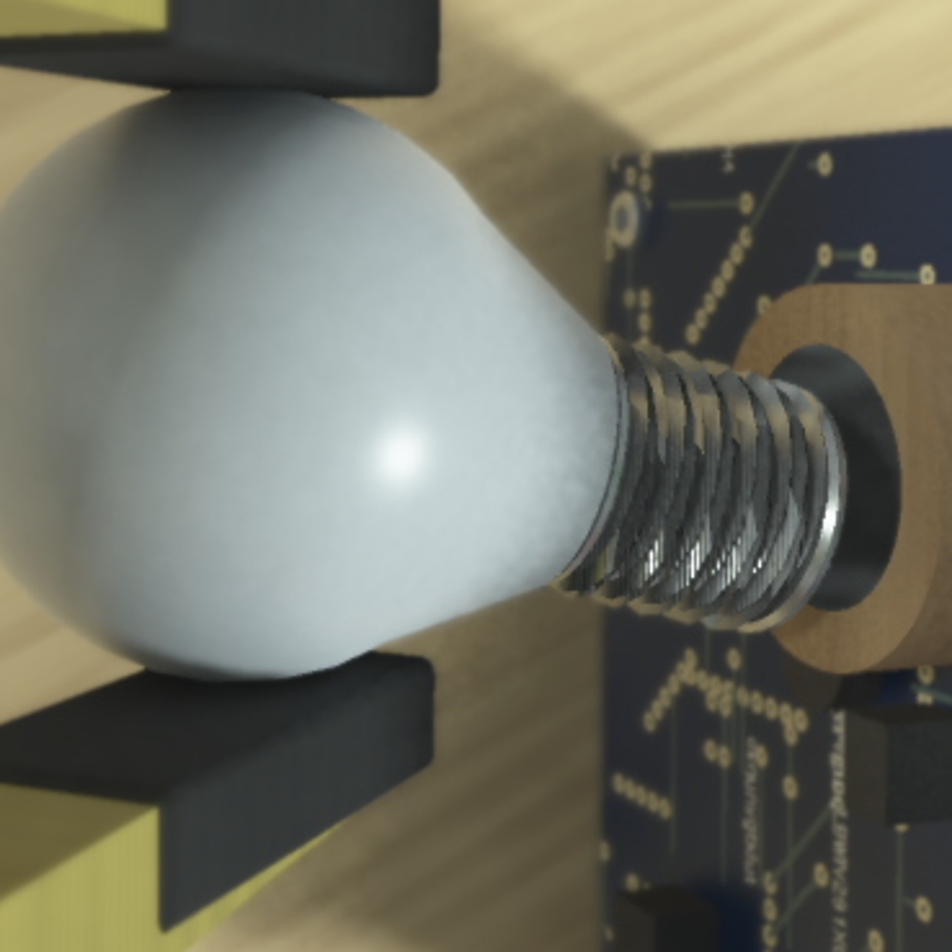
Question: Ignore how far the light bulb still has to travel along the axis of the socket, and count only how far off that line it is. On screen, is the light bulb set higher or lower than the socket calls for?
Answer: lower
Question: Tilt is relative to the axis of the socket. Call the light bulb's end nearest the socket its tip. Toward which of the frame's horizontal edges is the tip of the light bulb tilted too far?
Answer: Toward the bottom edge
